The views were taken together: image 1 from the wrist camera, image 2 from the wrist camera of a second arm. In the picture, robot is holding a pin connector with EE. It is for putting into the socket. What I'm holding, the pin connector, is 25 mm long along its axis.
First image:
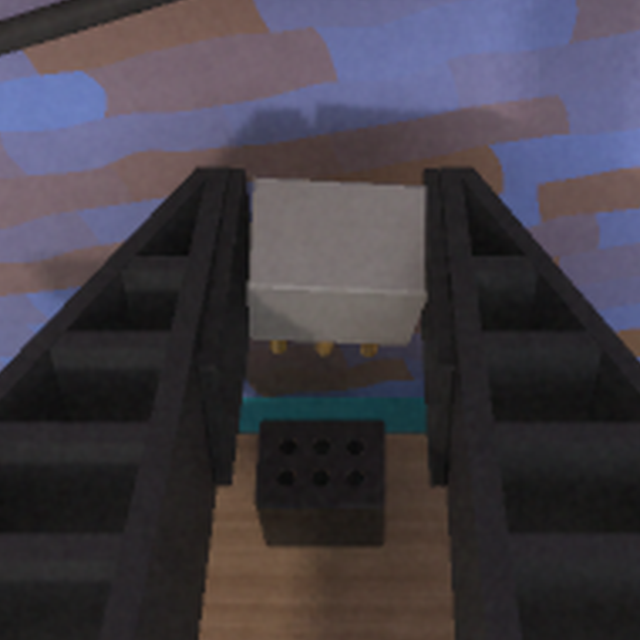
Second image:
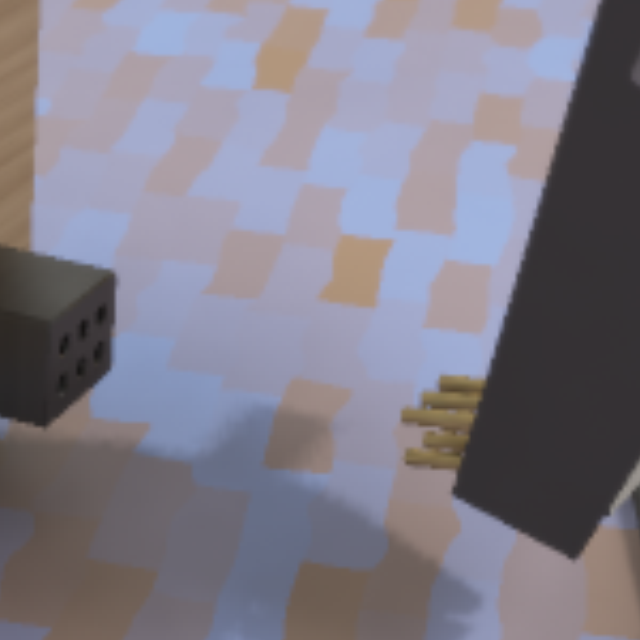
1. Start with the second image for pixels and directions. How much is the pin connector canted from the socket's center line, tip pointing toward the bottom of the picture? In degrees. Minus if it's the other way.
7

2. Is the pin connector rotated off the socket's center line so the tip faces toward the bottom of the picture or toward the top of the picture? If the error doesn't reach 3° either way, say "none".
down

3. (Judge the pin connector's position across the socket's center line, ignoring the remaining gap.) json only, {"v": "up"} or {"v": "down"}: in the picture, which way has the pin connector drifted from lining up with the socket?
{"v": "up"}

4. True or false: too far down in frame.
False

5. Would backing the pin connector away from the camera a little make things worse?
No

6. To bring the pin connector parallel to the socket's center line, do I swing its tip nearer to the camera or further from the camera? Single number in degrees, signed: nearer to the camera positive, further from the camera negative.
10

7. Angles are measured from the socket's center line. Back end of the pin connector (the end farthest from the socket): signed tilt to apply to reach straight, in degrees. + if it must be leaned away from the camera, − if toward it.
10°

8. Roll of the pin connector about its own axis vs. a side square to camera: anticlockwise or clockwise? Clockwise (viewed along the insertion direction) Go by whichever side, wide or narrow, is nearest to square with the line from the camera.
anticlockwise
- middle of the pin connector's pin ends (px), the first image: (324, 325)
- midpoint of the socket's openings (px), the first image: (321, 461)
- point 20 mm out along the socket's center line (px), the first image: (315, 401)
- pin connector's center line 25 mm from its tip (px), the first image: (339, 234)
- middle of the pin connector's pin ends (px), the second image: (424, 419)
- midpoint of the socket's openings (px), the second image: (82, 348)
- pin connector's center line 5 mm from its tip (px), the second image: (465, 423)
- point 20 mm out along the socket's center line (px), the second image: (233, 385)
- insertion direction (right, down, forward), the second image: [-0.90, -0.24, 0.36]
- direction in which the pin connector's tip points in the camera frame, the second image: [-0.85, -0.11, 0.52]
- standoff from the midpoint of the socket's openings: 44 mm
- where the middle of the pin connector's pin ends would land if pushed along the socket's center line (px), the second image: (75, 336)
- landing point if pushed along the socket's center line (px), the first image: (335, 477)
